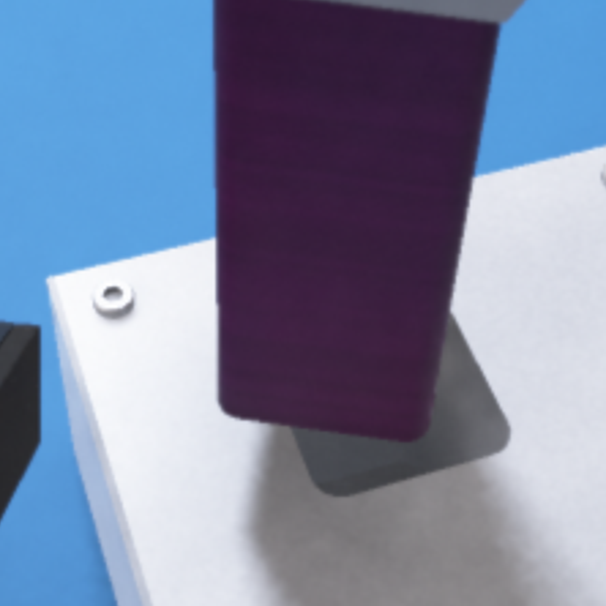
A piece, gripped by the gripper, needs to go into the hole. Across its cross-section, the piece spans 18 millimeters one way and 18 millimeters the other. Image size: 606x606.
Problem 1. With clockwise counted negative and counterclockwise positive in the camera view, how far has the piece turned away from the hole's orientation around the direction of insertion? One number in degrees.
-27°
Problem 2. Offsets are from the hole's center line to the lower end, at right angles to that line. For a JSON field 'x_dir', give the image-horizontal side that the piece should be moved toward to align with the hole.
right
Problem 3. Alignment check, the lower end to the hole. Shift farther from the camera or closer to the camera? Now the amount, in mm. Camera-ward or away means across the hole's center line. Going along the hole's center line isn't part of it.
Farther, 3 mm
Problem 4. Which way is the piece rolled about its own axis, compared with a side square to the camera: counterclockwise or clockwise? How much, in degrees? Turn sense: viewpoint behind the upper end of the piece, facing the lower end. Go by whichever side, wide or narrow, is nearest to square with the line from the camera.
Clockwise, 3 degrees
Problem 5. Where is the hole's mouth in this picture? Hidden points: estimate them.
[384, 390]
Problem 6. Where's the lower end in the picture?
[333, 345]
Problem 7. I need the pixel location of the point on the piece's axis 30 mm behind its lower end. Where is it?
[355, 92]
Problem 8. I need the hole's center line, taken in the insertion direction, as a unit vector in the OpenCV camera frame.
[-0.04, 0.66, 0.75]
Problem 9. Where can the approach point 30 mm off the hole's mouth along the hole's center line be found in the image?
[410, 167]
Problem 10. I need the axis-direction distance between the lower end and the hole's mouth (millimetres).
10 mm
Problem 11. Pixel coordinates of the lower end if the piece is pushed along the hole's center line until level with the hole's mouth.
[329, 409]
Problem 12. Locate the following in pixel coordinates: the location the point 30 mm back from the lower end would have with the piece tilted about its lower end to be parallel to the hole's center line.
[351, 93]
